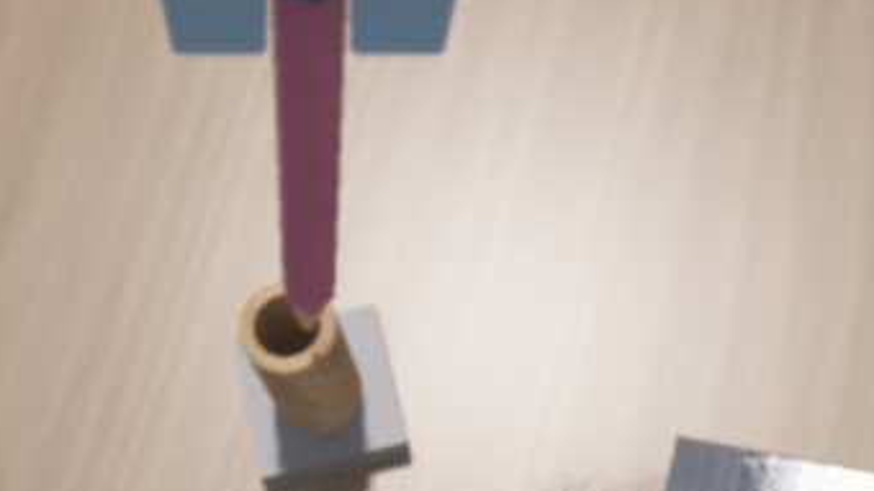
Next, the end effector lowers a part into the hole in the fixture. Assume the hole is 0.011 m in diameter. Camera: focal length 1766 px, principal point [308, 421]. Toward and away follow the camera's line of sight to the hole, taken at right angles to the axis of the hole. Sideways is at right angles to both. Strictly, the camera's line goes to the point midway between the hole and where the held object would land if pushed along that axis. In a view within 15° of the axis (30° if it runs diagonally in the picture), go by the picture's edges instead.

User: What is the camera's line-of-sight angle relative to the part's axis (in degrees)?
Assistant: 21 deg
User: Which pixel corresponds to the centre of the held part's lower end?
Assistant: [308, 332]
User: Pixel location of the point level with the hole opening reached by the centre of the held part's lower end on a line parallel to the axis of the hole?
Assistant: [313, 343]
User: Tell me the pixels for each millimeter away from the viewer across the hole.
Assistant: 5.8
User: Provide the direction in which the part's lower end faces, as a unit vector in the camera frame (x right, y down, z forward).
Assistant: [0.00, 0.31, 0.95]
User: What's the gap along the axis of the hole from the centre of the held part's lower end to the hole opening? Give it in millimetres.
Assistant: 5.0 mm
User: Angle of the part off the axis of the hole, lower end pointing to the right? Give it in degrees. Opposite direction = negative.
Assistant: -8
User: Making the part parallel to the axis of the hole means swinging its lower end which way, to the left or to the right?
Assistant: right
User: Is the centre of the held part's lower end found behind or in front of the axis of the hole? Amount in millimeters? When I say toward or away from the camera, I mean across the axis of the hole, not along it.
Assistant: in front, 4.7 mm
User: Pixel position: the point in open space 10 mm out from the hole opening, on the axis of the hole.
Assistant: [275, 302]
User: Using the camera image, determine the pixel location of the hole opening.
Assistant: [286, 325]
